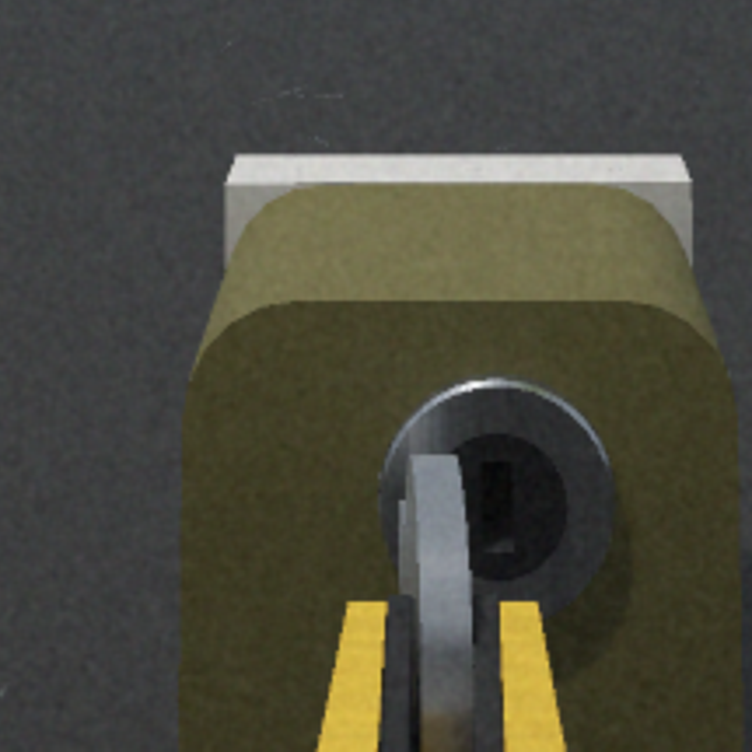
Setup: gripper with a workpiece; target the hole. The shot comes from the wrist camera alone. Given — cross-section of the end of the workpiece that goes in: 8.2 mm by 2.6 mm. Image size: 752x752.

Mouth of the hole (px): x=497, y=506
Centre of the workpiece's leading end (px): x=411, y=524
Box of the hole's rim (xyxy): [481, 461, 513, 552]
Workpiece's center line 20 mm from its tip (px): x=423, y=588
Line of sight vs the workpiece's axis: 13°
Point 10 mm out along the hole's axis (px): x=500, y=576
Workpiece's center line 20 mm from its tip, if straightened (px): x=404, y=681
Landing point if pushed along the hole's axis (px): x=412, y=507
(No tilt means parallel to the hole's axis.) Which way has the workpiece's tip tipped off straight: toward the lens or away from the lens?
Away from the lens, by 19°.
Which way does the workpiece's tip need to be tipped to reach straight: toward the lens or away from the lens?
Toward the lens, by 19°.
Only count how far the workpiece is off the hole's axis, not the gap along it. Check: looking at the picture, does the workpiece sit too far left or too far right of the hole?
Too far left
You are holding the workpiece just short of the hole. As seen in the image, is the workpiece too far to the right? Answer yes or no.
No
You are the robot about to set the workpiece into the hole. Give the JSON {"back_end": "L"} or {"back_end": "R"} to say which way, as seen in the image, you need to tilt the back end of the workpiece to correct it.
{"back_end": "L"}
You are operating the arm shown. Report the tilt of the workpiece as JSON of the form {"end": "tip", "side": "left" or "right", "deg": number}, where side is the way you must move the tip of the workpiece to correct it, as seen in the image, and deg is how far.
{"end": "tip", "side": "right", "deg": 5}
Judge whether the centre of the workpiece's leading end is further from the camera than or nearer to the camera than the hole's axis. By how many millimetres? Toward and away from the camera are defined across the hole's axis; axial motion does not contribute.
0.1 mm further
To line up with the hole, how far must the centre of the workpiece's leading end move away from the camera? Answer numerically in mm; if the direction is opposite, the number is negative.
-0.1
